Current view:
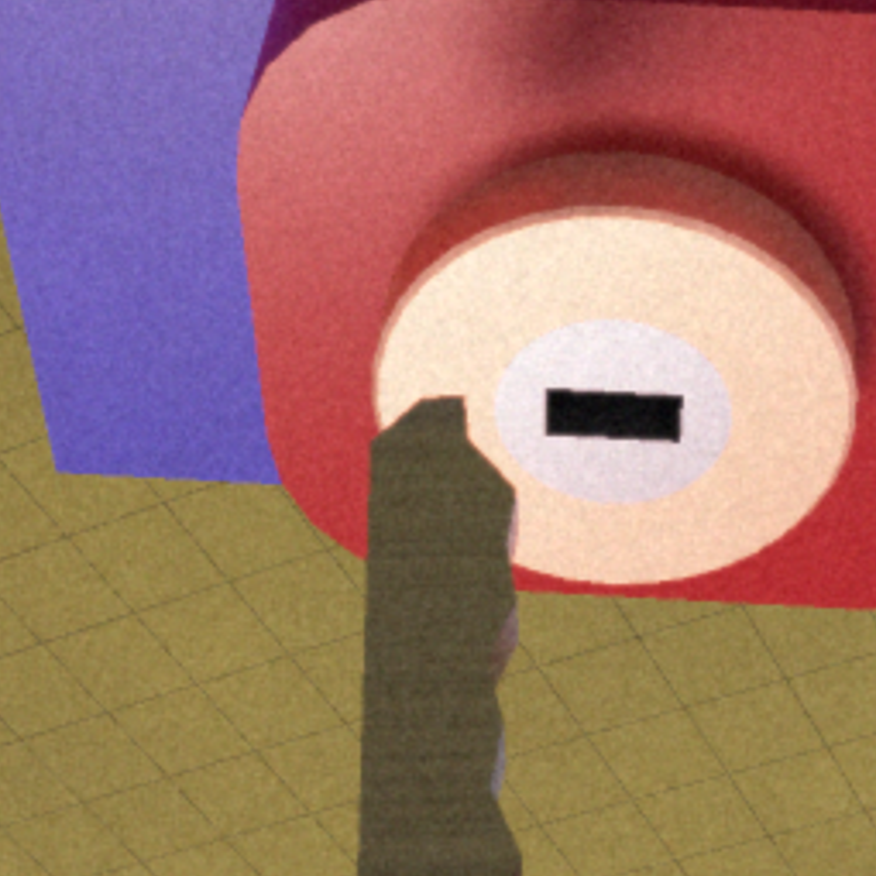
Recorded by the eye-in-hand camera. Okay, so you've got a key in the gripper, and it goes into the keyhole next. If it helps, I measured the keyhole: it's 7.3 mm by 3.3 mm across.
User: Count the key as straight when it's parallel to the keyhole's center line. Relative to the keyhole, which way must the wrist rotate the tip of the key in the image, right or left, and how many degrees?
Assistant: Right, 6 degrees
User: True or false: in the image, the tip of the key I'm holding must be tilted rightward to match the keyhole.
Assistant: True
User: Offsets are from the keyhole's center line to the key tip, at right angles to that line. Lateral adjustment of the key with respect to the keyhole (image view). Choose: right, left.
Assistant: Right
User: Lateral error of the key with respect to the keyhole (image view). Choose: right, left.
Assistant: Left
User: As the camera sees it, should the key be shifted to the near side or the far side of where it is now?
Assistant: the far side
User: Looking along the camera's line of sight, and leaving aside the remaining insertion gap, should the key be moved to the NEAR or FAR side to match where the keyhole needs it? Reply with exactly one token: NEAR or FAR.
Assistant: FAR
